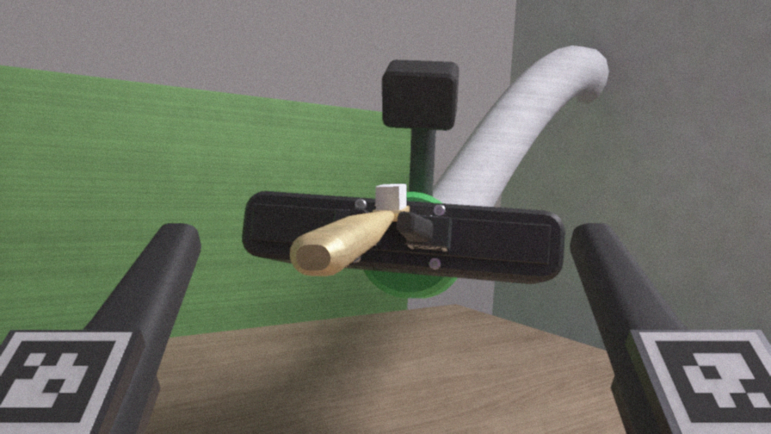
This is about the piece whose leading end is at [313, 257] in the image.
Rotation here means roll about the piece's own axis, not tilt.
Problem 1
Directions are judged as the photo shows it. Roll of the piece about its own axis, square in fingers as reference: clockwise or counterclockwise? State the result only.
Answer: Counterclockwise
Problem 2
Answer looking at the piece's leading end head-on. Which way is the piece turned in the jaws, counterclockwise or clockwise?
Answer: Counterclockwise
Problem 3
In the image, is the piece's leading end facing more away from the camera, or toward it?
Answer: Toward
